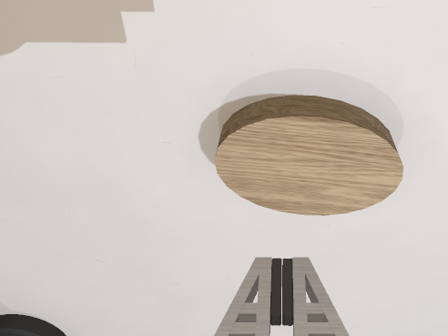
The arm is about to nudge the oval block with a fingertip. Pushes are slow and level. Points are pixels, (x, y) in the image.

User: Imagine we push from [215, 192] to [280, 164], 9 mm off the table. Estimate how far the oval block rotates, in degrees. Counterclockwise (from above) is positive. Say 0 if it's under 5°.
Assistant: 0
